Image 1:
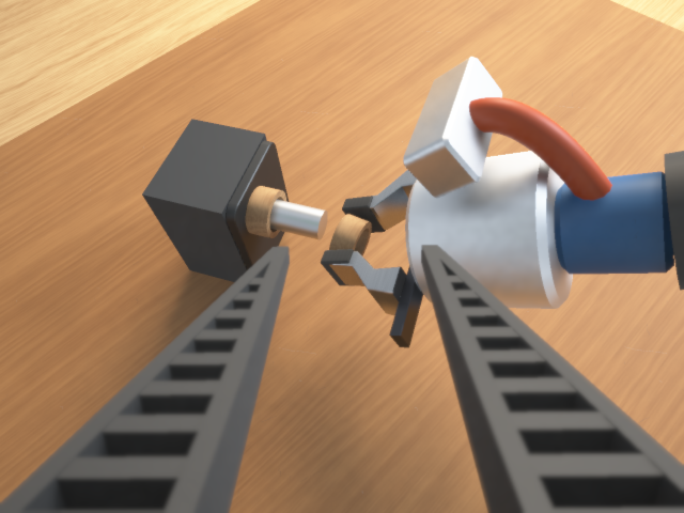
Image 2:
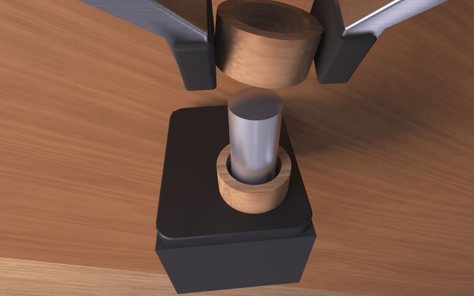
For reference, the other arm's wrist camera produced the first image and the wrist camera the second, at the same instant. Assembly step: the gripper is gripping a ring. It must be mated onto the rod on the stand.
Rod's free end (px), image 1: (322, 225)
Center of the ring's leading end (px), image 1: (340, 237)
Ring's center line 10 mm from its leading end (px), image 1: (355, 243)
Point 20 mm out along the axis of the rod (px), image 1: (355, 232)
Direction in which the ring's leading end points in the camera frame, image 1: [-0.89, -0.36, 0.26]
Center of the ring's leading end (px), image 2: (260, 62)
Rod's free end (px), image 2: (255, 102)
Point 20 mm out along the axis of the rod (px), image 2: (257, 41)
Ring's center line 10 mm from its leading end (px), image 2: (267, 29)
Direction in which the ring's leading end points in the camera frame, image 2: [-0.14, 0.71, 0.69]
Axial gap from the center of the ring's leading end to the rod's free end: 11 mm
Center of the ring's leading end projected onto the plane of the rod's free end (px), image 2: (259, 92)
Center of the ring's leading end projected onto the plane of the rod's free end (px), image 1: (322, 233)

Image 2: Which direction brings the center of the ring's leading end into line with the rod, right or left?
Left

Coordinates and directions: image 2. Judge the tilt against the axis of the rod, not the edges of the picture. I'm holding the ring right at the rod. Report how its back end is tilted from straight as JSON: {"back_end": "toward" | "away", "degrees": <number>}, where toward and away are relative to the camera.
{"back_end": "away", "degrees": 2}

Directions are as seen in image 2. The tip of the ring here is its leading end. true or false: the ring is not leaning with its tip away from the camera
true

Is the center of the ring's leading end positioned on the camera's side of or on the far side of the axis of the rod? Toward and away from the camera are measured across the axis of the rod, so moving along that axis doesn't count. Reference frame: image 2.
Far side
